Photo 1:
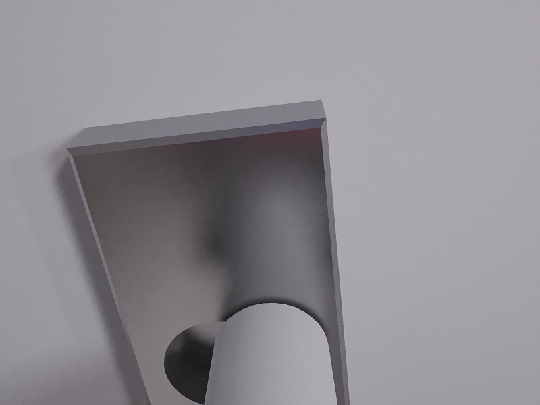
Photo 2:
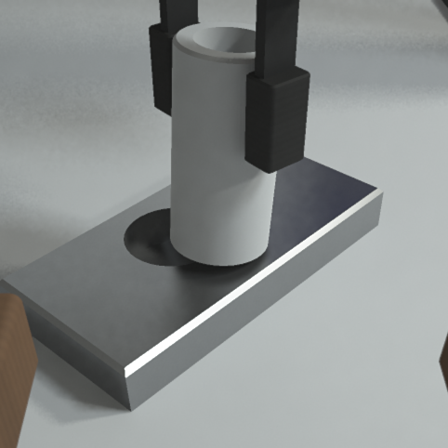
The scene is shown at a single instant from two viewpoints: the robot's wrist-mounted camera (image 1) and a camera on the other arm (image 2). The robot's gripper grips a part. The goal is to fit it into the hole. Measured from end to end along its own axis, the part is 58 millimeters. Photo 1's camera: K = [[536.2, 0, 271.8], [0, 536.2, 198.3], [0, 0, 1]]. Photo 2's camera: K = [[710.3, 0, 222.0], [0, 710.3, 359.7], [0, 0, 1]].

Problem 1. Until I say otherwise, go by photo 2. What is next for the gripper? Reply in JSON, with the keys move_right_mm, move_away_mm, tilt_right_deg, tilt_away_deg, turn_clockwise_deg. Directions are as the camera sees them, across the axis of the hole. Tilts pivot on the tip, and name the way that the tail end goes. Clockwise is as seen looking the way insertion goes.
{"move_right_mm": -14.0, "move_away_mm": 6.4, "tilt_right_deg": -5, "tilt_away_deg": -4, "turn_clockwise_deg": 0}

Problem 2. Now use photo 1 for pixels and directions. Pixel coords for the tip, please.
(271, 352)

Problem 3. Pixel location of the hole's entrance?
(221, 366)

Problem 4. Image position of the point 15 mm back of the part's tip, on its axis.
(270, 393)

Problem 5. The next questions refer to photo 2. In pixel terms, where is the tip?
(219, 238)

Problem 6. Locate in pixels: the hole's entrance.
(173, 235)

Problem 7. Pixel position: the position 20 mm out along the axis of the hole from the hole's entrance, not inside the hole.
(168, 178)

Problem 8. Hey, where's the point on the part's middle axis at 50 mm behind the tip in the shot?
(230, 70)

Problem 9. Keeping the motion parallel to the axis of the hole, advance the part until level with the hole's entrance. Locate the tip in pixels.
(219, 245)

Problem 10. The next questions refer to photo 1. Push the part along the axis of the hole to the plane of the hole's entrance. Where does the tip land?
(271, 345)

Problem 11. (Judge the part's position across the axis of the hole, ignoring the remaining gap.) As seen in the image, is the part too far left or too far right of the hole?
Too far right
